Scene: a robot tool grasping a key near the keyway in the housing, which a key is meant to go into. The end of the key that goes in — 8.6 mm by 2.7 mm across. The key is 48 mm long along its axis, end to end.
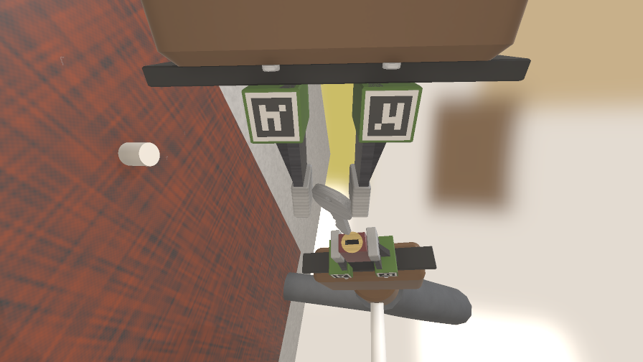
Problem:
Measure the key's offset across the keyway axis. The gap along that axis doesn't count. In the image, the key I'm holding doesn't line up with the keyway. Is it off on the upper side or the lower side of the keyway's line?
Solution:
lower
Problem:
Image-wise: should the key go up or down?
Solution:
Up
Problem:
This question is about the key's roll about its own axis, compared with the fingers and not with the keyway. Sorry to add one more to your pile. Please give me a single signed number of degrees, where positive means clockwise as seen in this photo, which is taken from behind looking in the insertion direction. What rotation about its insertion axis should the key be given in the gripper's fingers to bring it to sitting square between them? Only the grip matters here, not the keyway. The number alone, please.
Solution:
-32.1
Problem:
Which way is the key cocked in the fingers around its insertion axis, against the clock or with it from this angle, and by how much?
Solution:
With the clock, 32.1°
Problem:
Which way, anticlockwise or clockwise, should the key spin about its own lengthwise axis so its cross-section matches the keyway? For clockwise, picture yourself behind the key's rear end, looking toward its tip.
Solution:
anticlockwise
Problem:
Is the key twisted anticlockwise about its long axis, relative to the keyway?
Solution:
no
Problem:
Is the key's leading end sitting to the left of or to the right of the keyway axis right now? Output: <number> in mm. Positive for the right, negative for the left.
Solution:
0.2
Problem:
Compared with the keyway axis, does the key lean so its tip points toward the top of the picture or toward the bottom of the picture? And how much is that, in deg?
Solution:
down, 0.8 deg
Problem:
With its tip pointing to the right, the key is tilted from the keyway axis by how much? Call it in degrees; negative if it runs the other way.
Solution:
-4.0
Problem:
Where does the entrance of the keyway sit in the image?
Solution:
[351, 242]
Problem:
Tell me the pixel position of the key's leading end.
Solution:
[344, 231]
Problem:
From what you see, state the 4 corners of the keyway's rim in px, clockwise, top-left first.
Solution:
[345, 240], [358, 239], [358, 244], [345, 244]
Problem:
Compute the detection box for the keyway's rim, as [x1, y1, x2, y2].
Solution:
[345, 239, 358, 244]
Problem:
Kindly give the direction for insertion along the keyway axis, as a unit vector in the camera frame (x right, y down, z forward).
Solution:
[0.29, 0.50, 0.81]
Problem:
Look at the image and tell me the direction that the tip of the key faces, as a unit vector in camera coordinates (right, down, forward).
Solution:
[0.22, 0.53, 0.82]
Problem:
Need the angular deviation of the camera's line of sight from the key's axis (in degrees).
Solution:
21.9 deg
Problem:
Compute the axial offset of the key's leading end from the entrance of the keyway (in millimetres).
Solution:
25.5 mm
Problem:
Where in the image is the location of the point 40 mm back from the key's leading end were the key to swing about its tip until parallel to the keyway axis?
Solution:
[325, 201]
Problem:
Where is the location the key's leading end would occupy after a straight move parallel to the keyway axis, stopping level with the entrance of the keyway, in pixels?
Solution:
[352, 244]
